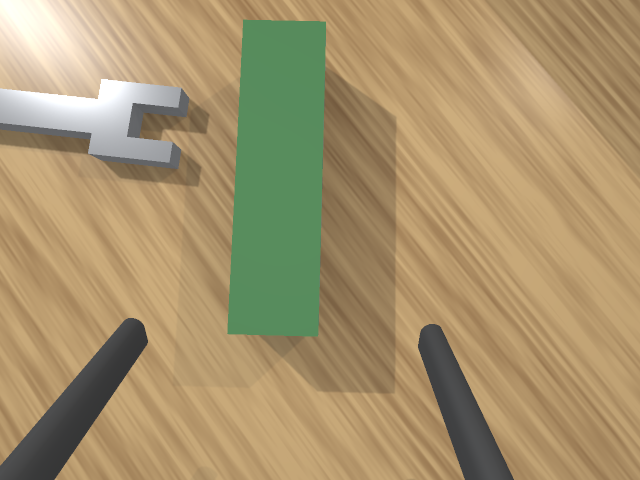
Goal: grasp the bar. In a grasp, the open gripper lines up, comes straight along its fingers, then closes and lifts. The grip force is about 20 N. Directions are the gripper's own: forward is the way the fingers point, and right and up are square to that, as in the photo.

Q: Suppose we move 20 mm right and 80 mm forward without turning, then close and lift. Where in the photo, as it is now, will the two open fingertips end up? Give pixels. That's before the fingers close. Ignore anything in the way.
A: (268, 223) and (419, 226)

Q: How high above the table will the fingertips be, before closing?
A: 8 mm

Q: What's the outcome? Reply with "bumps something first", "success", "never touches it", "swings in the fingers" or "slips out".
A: bumps something first
